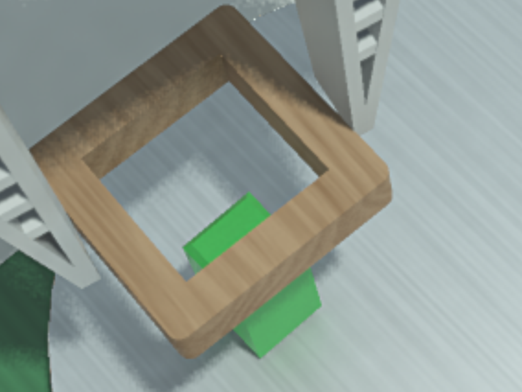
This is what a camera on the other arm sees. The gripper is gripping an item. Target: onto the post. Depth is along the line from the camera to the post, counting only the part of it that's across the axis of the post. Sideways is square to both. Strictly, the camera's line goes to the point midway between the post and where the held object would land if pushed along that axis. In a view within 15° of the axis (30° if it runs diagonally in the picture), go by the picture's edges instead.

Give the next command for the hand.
Roll the item 2° anticlockwise, as seen from its tail end. Then guide it straight on.

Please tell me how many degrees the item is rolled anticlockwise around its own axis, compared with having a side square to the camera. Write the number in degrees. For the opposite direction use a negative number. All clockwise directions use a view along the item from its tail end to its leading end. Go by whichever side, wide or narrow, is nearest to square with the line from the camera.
18

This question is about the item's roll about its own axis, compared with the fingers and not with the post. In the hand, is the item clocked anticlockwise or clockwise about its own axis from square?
anticlockwise

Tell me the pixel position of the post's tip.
(242,245)

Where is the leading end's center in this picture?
(213,189)

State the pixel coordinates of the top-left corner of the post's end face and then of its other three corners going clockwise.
(191,244), (246,198), (293,246), (237,293)

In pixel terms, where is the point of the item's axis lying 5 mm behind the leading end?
(207,174)

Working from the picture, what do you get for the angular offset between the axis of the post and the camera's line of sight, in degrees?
25°

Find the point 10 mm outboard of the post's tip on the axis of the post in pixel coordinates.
(231,218)

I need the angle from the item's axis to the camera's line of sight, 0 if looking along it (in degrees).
27°

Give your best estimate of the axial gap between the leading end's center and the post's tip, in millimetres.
16.3 mm

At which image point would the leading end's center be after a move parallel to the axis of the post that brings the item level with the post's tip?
(231,233)

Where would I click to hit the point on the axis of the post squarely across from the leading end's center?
(224,201)
